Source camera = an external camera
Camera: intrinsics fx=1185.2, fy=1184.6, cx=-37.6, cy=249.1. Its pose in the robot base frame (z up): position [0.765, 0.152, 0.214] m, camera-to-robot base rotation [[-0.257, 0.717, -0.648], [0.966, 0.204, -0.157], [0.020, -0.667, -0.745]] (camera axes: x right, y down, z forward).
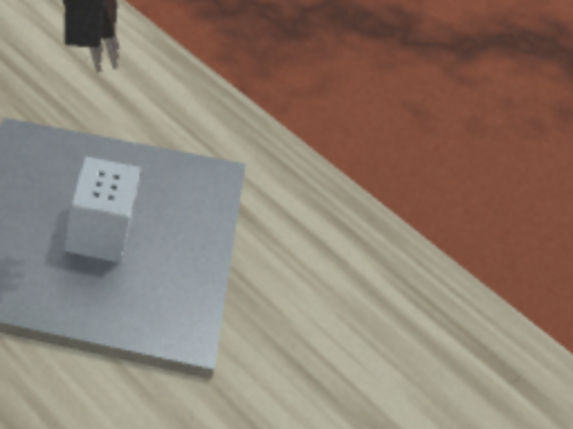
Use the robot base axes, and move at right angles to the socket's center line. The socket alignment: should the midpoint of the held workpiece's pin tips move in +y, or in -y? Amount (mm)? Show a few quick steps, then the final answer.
Move right ≈ 3.6 mm, along [-0.08, 1.00, 0.00]
Move away from the camera ≈ -1.3 mm, along [-1.00, -0.08, 0.00]
y: 3.6 × 1.0 + -1.3 × -0.08 = 3.7 mm
=> 3.7 mm +y
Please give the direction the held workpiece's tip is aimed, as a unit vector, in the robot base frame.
[0.01, 0.36, -0.93]
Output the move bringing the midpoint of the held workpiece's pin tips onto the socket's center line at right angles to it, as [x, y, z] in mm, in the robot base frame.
[1.0, 3.7, 0.0]
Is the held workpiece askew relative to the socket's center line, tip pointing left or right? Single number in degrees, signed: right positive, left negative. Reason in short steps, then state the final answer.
Tip at x=108, y=59
10 mm back along its center line: x=96, y=20
If it were straight, that would be at x=113, y=21
The difference has a component of 17.6 px left
At about 4.9 px/mm, that's 17.6 / 4.9 = 3.6 mm
Its tail end leans asin(3.6 / 10) = 21° that way, so its tip points right
=> 21
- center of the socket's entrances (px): x=106, y=185
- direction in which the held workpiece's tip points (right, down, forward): [0.33, 0.70, 0.63]
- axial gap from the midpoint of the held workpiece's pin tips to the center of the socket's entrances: 35.5 mm
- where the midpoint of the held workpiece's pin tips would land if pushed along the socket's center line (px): x=91, y=179
